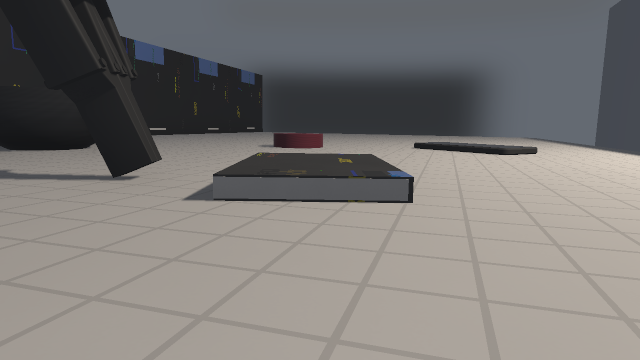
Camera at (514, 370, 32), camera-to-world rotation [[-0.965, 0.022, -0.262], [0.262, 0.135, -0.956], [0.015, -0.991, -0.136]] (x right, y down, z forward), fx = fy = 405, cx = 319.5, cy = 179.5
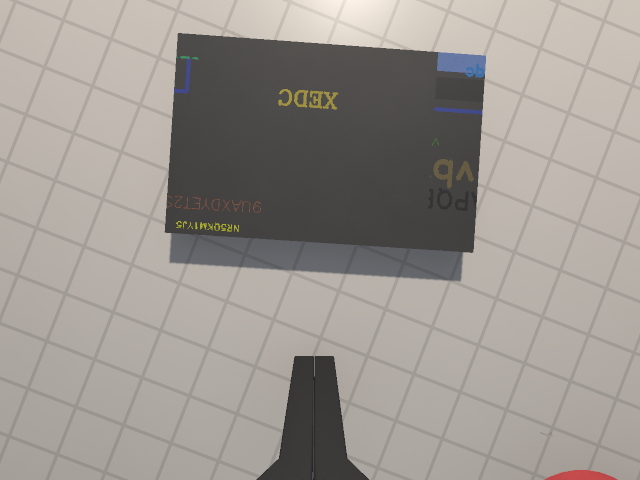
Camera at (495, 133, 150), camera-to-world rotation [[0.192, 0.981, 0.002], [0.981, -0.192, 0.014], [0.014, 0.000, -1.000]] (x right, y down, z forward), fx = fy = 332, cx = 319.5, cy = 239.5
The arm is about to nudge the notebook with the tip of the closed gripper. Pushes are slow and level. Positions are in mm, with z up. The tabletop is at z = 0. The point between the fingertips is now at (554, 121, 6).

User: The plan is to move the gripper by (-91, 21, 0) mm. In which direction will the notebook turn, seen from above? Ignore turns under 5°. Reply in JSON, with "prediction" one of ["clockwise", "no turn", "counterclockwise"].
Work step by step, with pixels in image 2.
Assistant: The push goes from (314, 377) to (321, 162).
In image 2, it goes mostly up.
The center of mass is at (326, 147).
The push's line passes through the center of mass.
Pushing up, through the center of mass, slides it with almost no turn.
Answer: {"prediction": "no turn"}

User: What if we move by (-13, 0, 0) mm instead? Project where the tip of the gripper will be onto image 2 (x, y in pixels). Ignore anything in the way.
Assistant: (308, 348)
